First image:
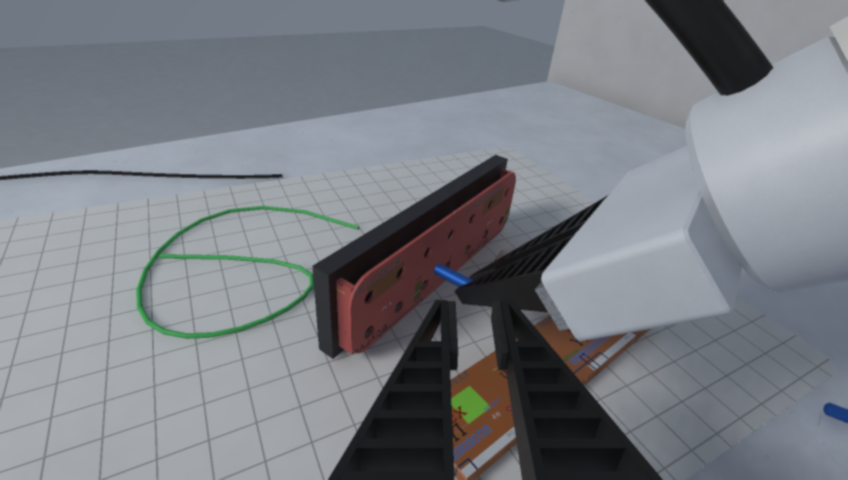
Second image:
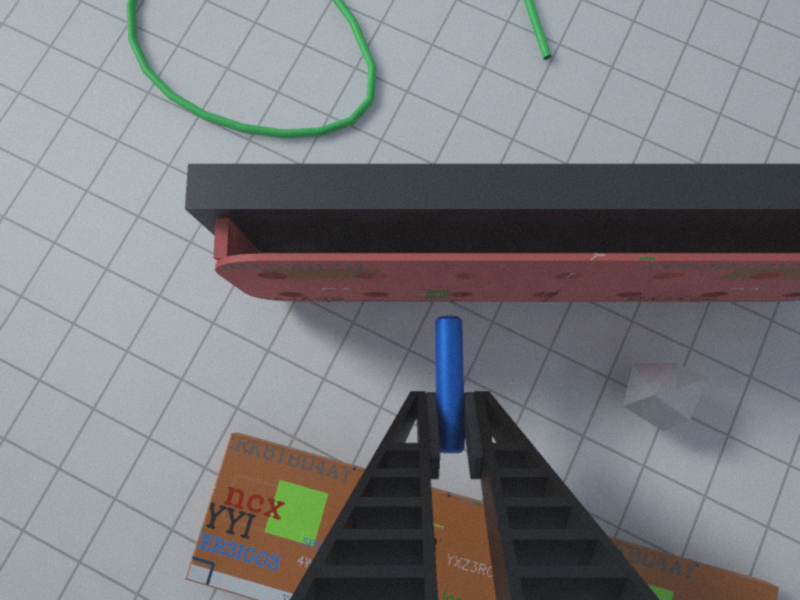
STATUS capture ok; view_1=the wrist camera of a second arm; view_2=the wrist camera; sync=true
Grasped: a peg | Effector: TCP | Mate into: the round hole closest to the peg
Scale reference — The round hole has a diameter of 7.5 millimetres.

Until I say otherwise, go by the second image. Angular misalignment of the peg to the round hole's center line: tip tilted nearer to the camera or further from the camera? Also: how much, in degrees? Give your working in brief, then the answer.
If it were straight, the peg would be seen about 81° from end-on
It's seen about 81° from end-on
Its rear end leans 81 - 81 = 0°
Answer: 0°
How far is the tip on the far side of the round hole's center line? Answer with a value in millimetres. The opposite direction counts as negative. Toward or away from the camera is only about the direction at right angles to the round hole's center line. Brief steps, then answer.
The second image: tip at (448, 317), round hole at (470, 275)
The first image: tip at (436, 268), round hole at (427, 252)
Let g be the gap along the axis, d the offset away from the second image's camera, and s the offset to the right in the second image
s ≈ -5.6 mm
In the second image it looks 10.0 mm out along the axis: 0.98 g + 0.22 d = 10.0
In the first image it looks 5.6 mm across the axis (down is positive): 0.67 d - 0.74 s = 5.6
Solving: g = 9.7 mm, d = 2.2 mm
Answer: 2.2
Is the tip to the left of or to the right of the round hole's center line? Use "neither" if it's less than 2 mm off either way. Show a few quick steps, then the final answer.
Tip at (448, 317), round hole at (470, 275)
Gap along the axis ≈ 9.8 mm
Pushed straight in, it lands at (447, 278)
Its miss has a component of 22.9 px to the left
Scale that way ≈ 4.08 px/mm
Offset = 22.9 / 4.08 = 5.6 mm
Answer: left
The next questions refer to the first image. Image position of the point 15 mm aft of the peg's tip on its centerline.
(459, 280)
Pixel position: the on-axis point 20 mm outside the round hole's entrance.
(457, 267)
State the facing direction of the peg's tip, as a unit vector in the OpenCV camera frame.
[-0.81, -0.38, 0.44]
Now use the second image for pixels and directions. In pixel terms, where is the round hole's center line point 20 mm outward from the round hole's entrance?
(472, 358)
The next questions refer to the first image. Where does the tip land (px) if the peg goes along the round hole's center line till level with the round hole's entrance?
(421, 261)
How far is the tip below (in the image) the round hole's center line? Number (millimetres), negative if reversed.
5.6
